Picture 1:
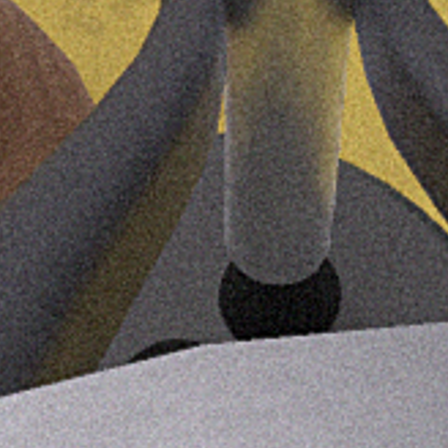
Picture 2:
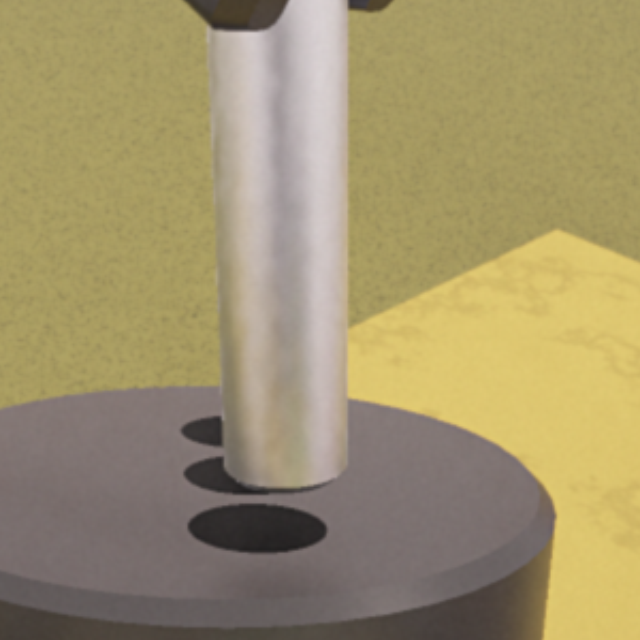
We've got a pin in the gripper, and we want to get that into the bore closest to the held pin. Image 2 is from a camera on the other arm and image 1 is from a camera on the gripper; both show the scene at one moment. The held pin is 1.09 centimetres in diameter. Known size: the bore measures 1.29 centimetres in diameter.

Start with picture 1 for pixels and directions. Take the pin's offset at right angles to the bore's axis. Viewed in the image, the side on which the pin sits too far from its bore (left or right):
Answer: Right
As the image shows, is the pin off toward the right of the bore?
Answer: Yes
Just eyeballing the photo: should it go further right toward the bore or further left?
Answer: It should go further left.
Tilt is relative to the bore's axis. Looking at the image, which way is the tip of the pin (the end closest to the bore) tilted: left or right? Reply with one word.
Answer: left
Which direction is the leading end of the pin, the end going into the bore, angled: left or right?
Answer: left
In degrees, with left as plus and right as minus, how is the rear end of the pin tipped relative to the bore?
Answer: -5°
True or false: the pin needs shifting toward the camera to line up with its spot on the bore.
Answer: True
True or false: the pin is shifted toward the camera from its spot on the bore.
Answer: False
